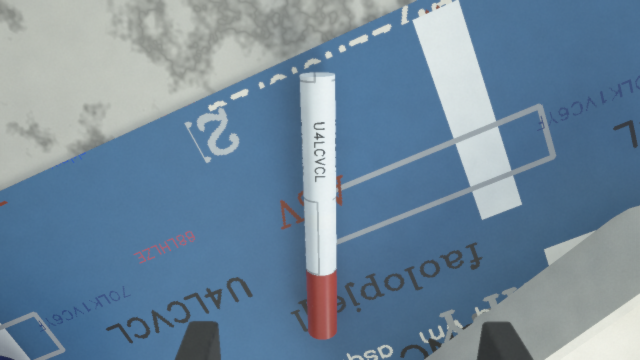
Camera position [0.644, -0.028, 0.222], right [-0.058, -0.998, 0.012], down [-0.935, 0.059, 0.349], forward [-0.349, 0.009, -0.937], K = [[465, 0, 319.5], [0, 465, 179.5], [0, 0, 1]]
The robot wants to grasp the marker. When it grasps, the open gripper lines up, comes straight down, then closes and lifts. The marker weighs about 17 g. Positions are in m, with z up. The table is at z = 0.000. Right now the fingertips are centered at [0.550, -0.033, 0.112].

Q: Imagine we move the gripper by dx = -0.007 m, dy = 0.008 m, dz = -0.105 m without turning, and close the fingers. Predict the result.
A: It's held firmly, and lifts cleanly.

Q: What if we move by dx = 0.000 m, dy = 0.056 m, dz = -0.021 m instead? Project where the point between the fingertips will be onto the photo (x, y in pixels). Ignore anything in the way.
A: [179, 314]

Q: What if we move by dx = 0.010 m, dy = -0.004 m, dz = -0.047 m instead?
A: [350, 241]
